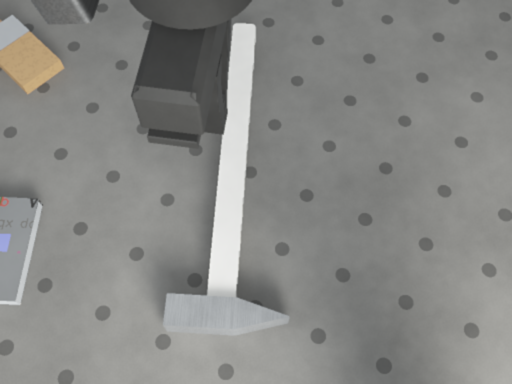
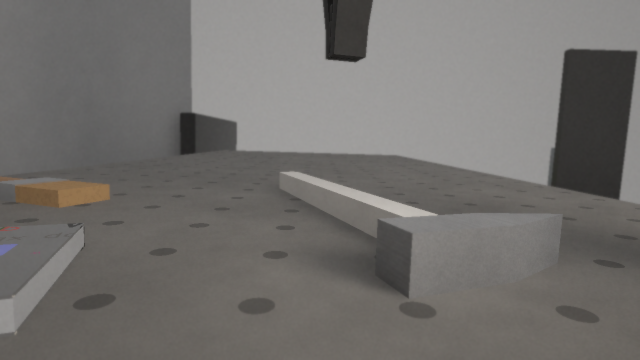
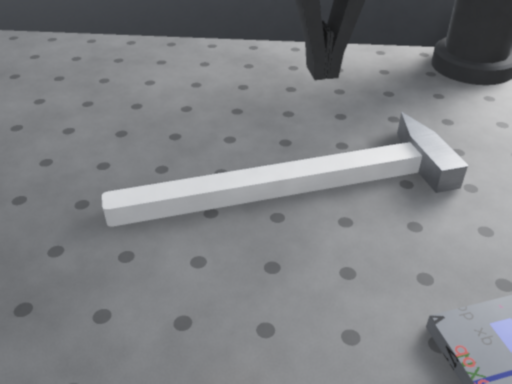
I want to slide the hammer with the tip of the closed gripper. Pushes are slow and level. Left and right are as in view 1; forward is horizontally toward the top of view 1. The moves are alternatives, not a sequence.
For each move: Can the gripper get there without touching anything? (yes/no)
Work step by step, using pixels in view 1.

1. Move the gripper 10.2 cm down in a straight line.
Path of the gripper's tip: (210, 122) to (218, 189)
Height above the table: 10.3 cm to 0.1 cm
After 8.6 cm, a finger hits the hammer at (218, 181).
Answer: no

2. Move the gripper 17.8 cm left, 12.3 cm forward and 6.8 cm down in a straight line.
Path of the gripper's tip: (210, 122) to (10, 39)
Height above the table: 10.3 cm to 3.4 cm
Nothing is in the way.
Answer: yes
